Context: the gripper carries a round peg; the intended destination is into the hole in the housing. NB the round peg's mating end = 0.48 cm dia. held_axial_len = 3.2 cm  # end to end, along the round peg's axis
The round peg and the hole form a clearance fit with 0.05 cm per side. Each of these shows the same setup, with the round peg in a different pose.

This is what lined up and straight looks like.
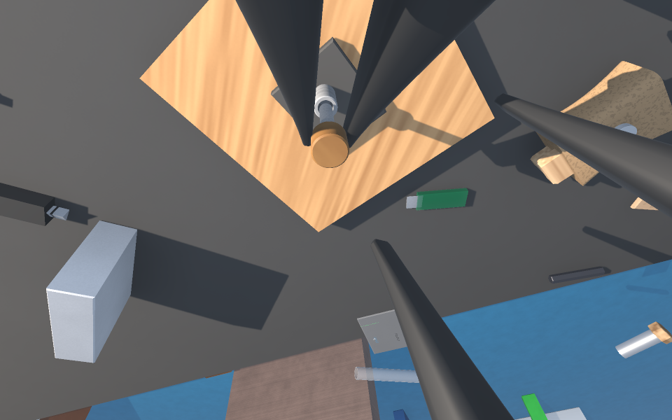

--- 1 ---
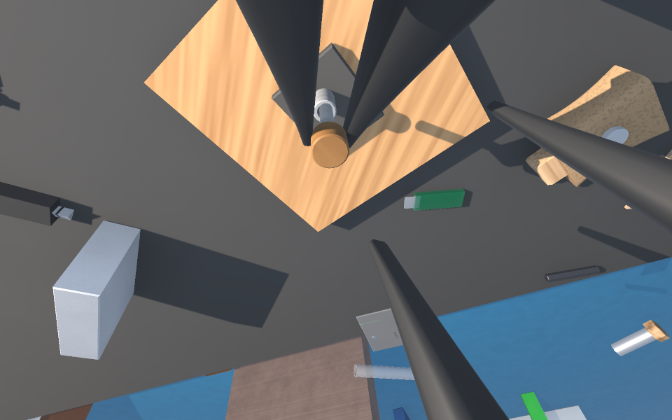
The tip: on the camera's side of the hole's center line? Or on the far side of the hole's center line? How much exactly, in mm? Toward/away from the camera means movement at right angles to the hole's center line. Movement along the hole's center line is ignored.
camera's side, 2.5 mm

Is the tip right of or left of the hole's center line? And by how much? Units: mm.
right, 0.4 mm

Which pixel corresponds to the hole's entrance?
(324, 111)

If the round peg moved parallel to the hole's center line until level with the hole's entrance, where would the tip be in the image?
(325, 105)

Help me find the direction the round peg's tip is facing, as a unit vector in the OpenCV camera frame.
[-0.06, -0.61, 0.79]

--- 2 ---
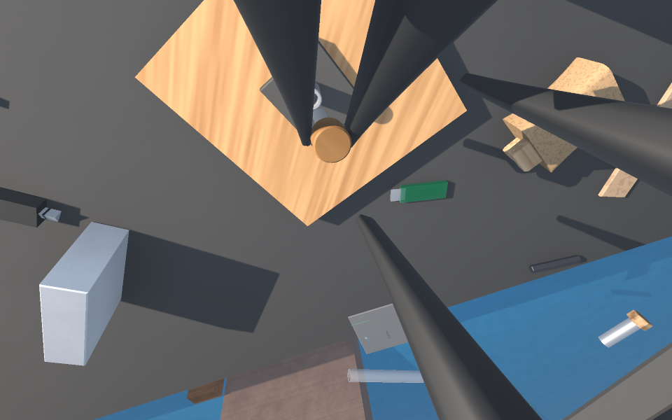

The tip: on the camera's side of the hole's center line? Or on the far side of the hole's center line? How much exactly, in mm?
far side, 1.8 mm

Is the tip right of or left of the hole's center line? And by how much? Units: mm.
right, 1.9 mm

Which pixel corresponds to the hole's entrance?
(310, 99)

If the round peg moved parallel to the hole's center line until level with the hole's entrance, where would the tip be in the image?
(316, 103)

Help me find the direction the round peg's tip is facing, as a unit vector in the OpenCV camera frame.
[-0.17, -0.50, 0.85]

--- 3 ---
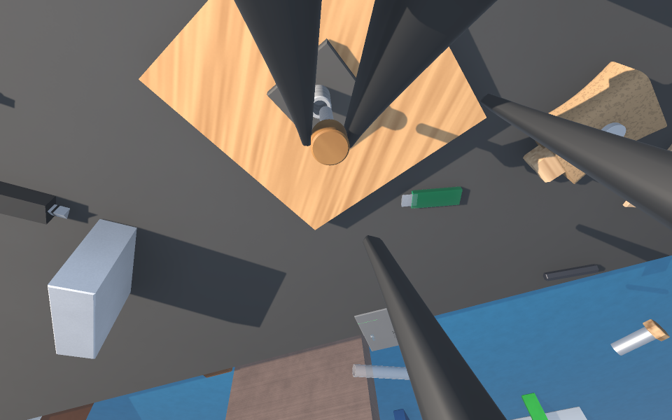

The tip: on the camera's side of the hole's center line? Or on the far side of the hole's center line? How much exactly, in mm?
far side, 0.2 mm

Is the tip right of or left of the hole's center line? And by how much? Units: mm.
right, 2.0 mm

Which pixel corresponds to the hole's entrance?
(319, 108)

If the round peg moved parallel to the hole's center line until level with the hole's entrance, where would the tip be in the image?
(325, 108)

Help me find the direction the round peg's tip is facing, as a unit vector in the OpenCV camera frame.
[-0.07, -0.55, 0.83]

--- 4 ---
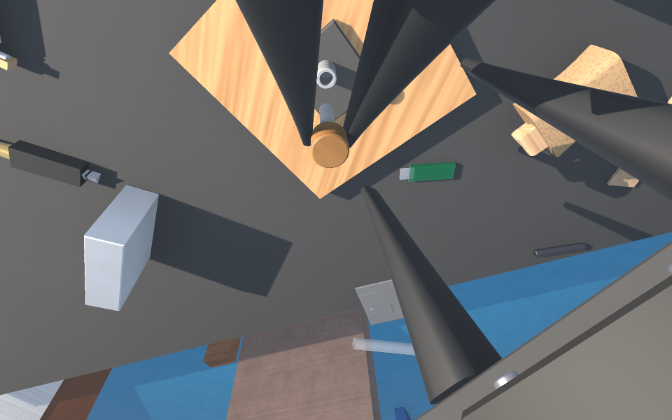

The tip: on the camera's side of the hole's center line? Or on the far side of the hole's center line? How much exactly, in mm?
far side, 2.1 mm

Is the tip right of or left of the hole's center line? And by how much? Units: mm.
left, 0.7 mm

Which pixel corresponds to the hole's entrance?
(326, 78)

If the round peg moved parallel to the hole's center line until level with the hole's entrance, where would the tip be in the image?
(325, 84)

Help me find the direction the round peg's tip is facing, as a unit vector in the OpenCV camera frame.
[-0.06, -0.61, 0.79]

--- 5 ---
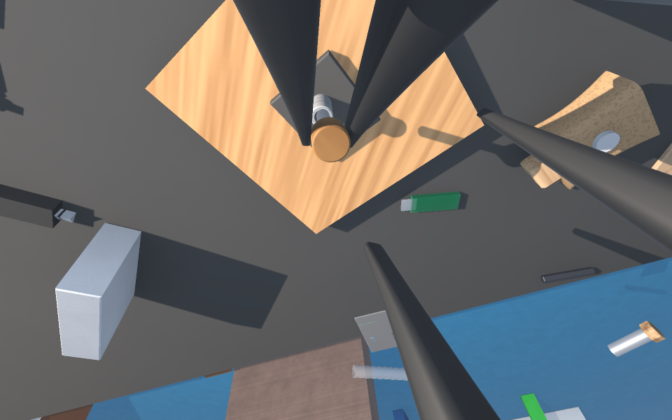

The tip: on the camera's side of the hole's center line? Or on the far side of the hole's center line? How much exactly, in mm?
camera's side, 3.0 mm

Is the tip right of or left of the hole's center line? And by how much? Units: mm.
right, 0.4 mm

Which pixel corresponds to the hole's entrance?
(321, 117)

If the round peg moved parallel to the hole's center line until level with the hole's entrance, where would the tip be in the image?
(322, 109)

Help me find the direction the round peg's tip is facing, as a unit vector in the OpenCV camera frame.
[-0.11, -0.49, 0.87]

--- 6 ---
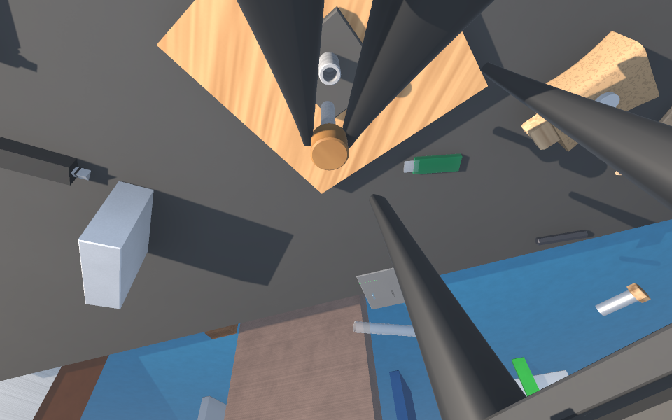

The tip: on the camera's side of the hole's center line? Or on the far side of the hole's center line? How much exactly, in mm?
far side, 3.8 mm

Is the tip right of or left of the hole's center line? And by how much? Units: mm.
left, 2.0 mm

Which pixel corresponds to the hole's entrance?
(330, 74)

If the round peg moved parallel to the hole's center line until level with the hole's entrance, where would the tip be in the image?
(325, 84)

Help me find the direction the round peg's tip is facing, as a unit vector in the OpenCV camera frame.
[-0.04, -0.65, 0.76]

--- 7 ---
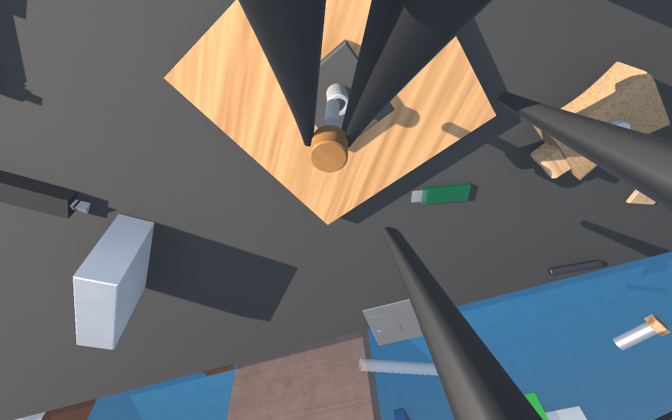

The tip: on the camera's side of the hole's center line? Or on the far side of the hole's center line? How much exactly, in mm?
camera's side, 4.6 mm

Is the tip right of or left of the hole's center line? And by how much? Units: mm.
left, 2.2 mm

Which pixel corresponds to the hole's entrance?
(338, 105)

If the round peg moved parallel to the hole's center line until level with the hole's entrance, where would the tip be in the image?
(331, 95)

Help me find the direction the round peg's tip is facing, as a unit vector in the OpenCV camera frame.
[0.03, -0.69, 0.72]
